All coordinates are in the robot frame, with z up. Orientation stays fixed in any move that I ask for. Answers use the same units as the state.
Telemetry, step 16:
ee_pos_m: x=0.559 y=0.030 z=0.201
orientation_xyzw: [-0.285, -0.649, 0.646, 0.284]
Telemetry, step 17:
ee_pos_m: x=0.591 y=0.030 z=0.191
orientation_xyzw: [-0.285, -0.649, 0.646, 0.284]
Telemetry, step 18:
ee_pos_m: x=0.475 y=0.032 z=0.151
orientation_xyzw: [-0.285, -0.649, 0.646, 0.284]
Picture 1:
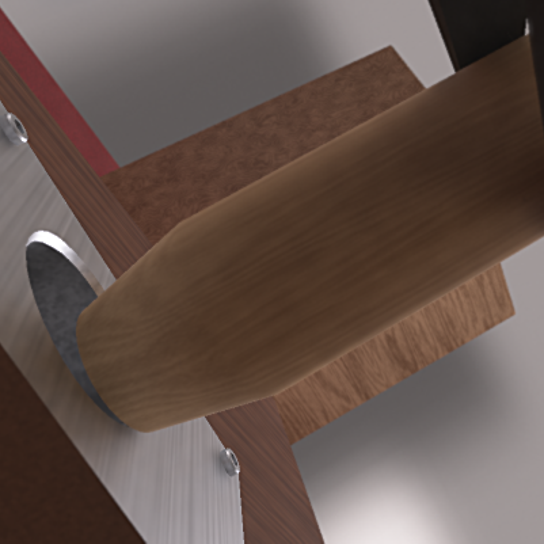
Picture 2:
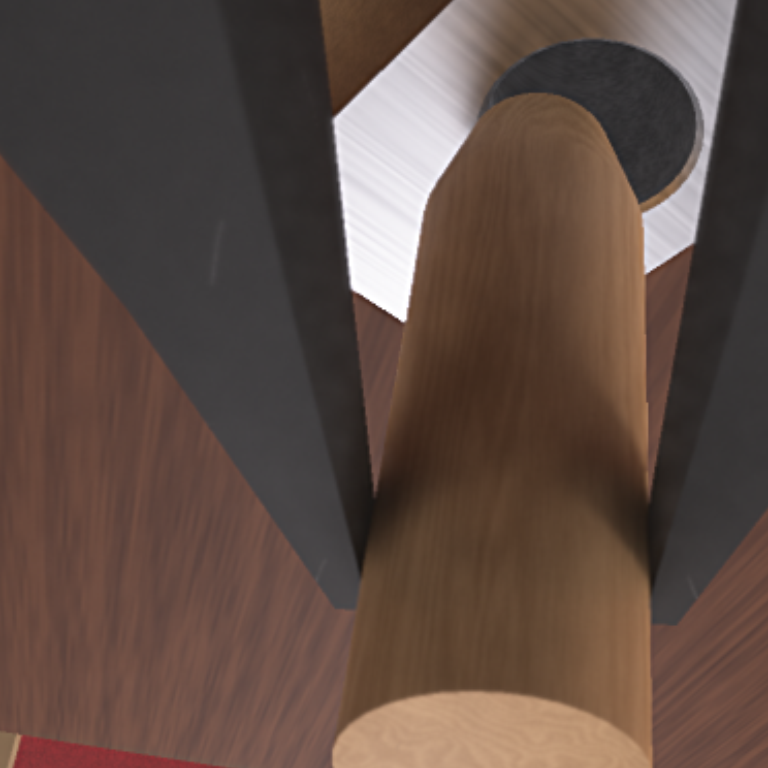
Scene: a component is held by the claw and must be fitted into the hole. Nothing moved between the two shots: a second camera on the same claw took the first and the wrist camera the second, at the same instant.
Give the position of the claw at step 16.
x=0.559 y=0.030 z=0.201

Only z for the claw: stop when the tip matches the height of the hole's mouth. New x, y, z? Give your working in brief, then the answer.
Now at x=0.475 y=0.032 z=0.151
Move by x=0.000 y=0.000 z=-0.001
x: 0.475 + 0.000 = 0.475
y: 0.032 + 0.000 = 0.032
z: 0.151 - 0.001 = 0.150
=> x=0.475 y=0.032 z=0.150
